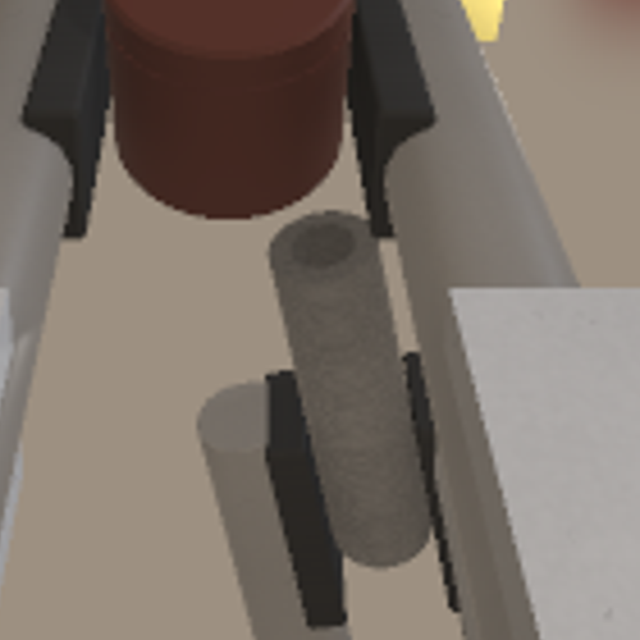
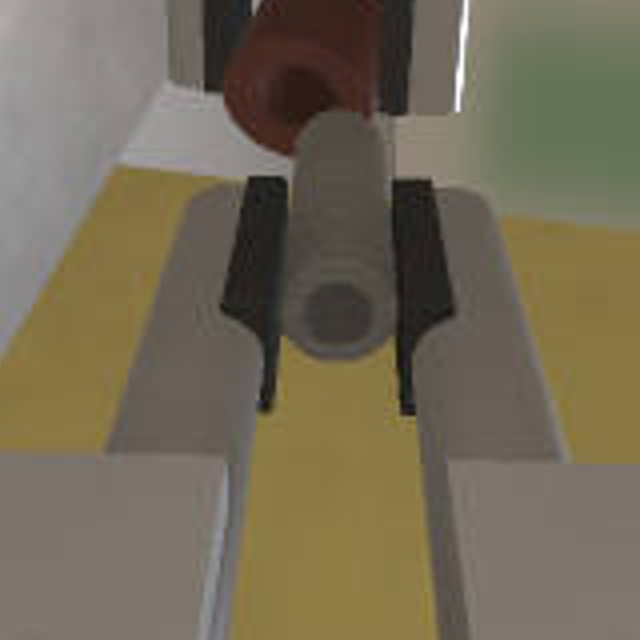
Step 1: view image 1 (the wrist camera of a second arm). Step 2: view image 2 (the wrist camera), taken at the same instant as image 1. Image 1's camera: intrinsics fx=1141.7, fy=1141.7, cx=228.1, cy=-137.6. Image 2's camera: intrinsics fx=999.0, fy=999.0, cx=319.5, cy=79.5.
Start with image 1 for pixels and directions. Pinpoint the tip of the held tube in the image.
(322, 245)

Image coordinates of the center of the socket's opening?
(228, 125)

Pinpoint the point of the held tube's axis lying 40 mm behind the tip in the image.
(376, 493)

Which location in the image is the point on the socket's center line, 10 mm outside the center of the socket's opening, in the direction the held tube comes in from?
(228, 181)

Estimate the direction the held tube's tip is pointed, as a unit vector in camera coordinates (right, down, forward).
[-0.20, -0.93, -0.30]

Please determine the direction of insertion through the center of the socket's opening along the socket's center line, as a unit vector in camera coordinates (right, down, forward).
[0.00, -0.82, -0.57]

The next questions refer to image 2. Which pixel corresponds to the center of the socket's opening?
(295, 101)

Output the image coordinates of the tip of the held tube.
(340, 150)

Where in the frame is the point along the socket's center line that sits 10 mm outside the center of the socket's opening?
(280, 137)

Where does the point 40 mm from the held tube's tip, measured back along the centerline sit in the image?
(338, 287)

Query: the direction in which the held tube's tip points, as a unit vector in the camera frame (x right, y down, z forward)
[0.02, -0.34, 0.94]

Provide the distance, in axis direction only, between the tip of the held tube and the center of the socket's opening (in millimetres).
16.4 mm

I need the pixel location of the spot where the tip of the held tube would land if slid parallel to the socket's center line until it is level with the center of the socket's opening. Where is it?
(360, 87)

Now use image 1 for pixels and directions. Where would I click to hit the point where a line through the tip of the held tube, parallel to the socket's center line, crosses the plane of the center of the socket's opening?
(329, 156)

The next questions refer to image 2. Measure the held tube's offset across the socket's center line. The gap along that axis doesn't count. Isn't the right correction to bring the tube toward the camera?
No

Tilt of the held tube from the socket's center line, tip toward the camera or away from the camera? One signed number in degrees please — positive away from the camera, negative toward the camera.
20

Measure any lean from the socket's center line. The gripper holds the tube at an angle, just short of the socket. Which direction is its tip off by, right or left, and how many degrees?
Left, 6 degrees

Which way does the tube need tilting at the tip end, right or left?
Right

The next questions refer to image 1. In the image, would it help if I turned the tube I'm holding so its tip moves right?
Yes

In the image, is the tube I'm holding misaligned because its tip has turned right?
No
